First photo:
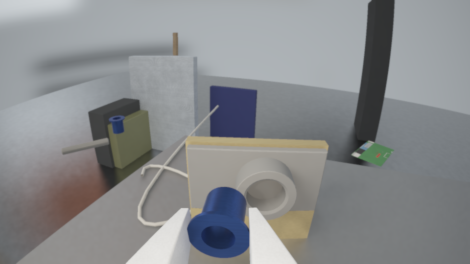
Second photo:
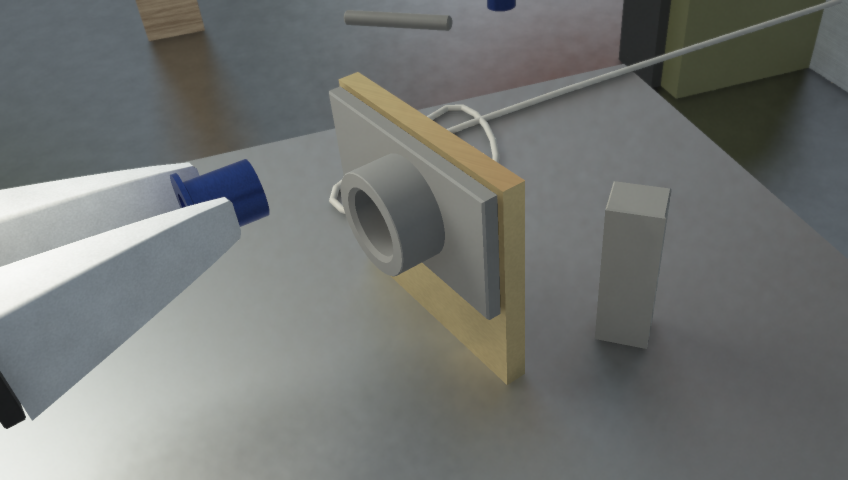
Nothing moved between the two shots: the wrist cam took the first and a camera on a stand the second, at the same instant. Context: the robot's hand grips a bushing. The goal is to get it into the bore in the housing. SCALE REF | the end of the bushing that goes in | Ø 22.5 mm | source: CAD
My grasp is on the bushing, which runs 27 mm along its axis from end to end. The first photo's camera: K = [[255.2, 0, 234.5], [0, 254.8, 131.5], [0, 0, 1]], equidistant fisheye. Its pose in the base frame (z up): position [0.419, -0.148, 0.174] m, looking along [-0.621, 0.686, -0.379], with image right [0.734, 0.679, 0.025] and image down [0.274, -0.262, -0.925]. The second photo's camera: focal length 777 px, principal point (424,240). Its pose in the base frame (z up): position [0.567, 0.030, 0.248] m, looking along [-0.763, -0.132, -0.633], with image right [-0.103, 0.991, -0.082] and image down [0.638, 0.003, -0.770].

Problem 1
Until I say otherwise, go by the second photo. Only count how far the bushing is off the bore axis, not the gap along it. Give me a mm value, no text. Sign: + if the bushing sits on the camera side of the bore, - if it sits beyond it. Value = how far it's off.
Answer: -9.3
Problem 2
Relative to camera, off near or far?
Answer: Far
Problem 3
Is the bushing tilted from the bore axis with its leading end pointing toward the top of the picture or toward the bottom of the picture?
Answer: down
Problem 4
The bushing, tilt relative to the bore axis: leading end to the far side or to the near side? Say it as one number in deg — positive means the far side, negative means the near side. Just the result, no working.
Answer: -4
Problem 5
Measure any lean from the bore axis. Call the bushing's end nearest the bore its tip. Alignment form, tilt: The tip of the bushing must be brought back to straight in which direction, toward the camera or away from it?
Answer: The tip must be brought back 4° away from the camera.
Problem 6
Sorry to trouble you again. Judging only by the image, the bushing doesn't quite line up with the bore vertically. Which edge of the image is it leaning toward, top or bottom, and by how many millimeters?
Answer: Top, 30.4 mm
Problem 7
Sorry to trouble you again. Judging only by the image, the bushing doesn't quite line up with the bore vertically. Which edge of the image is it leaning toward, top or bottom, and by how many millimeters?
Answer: Top, 30.4 mm
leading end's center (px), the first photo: (226,203)
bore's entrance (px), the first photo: (266,197)
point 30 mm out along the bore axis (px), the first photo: (270,227)
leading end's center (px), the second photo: (256,187)
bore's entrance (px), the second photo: (370,225)
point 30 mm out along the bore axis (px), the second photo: (300,259)
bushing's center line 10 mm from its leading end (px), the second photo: (231,197)
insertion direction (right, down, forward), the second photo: [0.81, -0.42, 0.40]
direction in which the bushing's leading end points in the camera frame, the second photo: [0.86, -0.38, 0.34]
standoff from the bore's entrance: 30.5 mm
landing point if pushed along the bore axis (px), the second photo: (328,156)
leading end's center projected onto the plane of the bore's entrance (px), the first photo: (228,174)
